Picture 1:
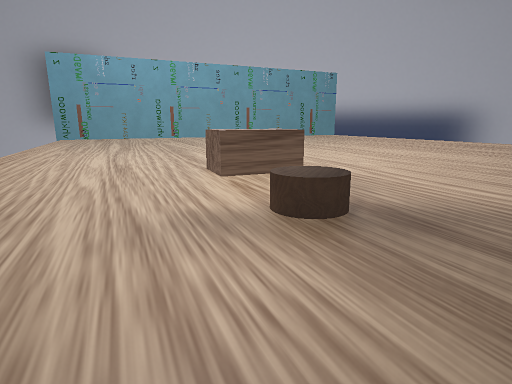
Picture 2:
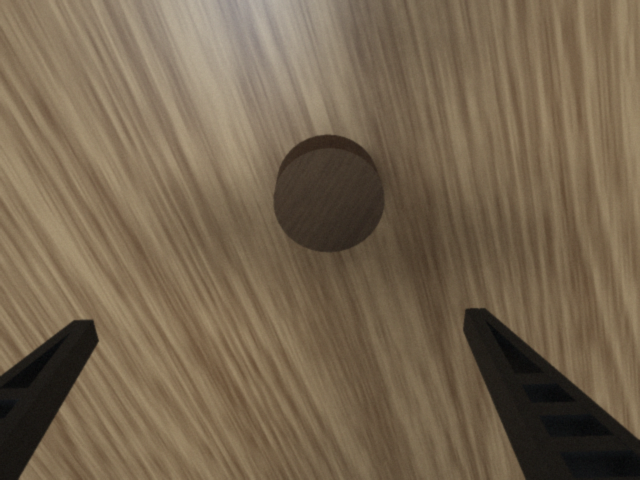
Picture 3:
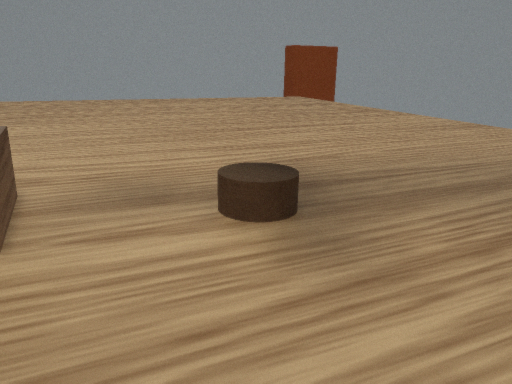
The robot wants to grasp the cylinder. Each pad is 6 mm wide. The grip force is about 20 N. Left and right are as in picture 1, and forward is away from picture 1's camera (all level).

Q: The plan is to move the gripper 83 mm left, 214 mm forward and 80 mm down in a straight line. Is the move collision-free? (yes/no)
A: yes
